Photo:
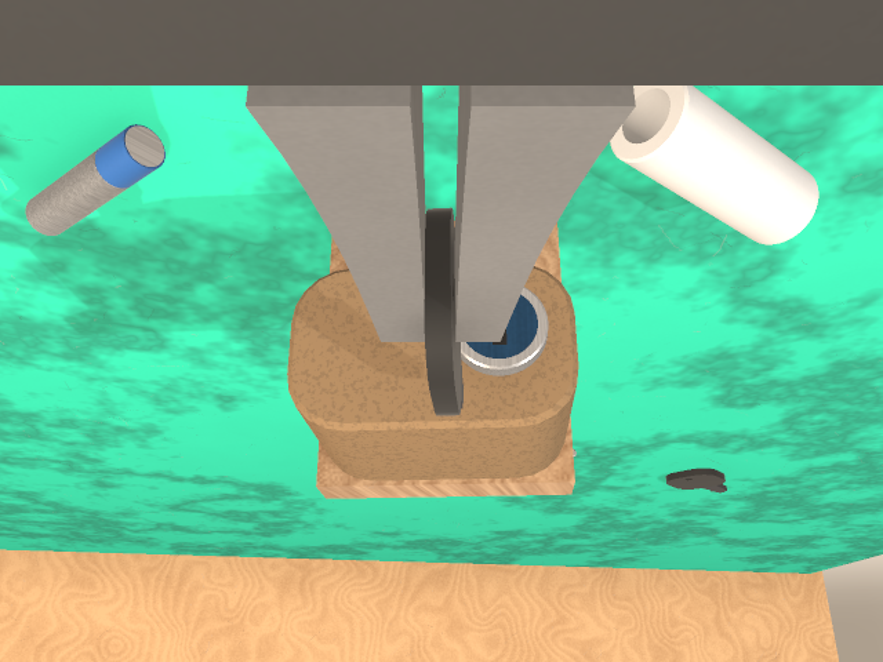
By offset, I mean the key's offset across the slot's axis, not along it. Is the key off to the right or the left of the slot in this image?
The left

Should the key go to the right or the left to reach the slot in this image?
The right

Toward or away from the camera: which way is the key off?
Toward the camera
